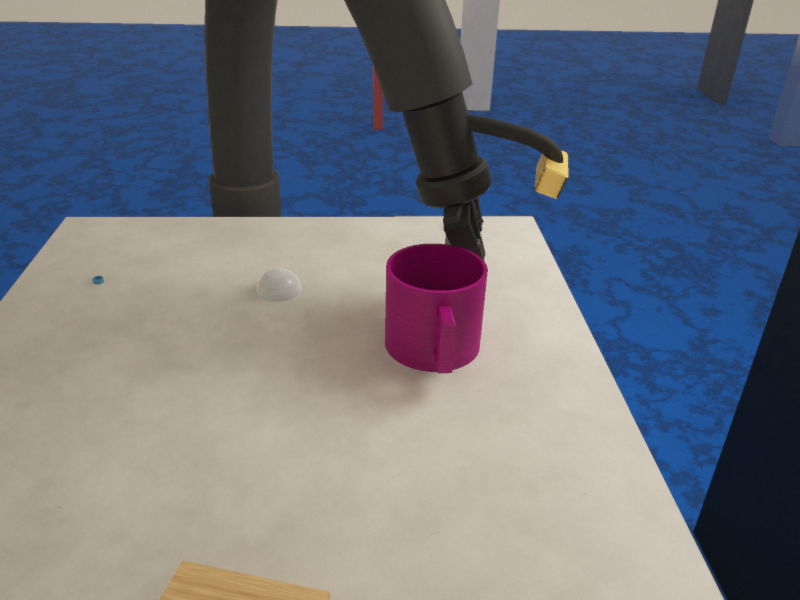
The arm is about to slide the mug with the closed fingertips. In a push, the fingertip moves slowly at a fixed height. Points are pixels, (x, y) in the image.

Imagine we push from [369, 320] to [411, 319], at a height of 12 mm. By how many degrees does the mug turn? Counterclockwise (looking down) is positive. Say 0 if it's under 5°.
-14
